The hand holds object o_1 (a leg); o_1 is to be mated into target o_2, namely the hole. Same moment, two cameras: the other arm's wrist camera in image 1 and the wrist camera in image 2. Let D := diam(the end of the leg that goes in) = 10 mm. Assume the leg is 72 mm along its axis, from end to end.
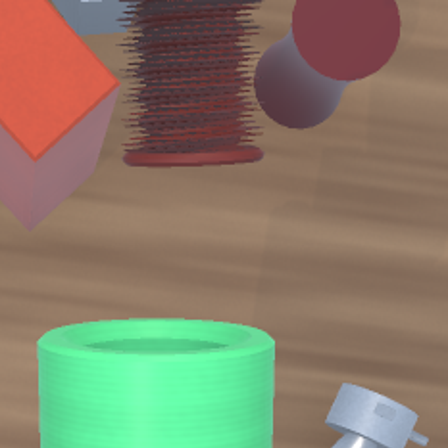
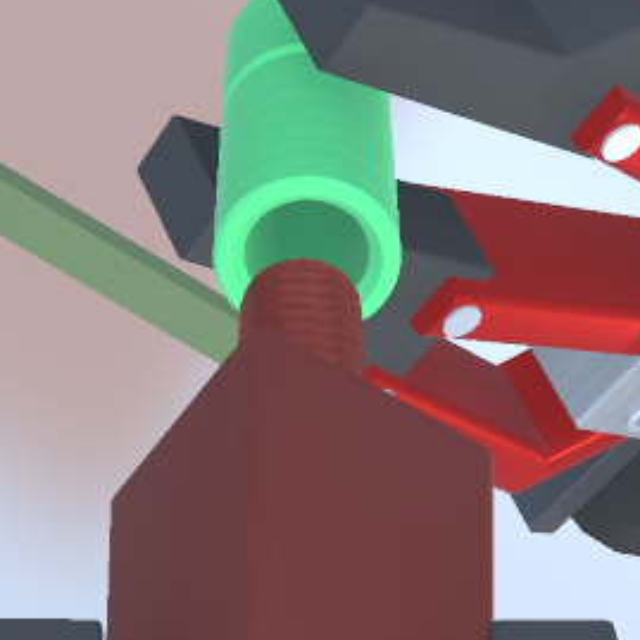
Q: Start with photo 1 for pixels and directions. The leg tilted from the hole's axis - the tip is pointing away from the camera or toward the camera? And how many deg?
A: away, 1°
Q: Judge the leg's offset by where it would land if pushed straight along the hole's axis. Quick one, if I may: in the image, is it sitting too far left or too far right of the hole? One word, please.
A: right
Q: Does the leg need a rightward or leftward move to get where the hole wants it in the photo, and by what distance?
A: Leftward, 2 mm
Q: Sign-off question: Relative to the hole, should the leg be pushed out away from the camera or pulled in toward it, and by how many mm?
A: In toward the camera, 2 mm
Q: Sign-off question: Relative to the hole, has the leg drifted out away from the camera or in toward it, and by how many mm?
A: Out away from the camera, 2 mm
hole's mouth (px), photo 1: (156, 335)
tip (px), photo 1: (193, 162)
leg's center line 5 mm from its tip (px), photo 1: (191, 85)
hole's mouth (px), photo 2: (306, 262)
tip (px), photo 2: (301, 306)
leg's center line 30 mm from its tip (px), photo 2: (297, 572)
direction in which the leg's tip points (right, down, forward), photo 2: [0.02, -0.74, 0.68]
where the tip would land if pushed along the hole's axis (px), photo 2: (301, 228)
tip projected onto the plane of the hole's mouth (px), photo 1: (192, 330)
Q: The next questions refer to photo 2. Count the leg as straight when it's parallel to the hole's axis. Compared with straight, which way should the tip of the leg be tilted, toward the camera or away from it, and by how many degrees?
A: Away from the camera, 2°
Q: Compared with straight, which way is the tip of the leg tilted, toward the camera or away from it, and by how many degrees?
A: Toward the camera, 2°
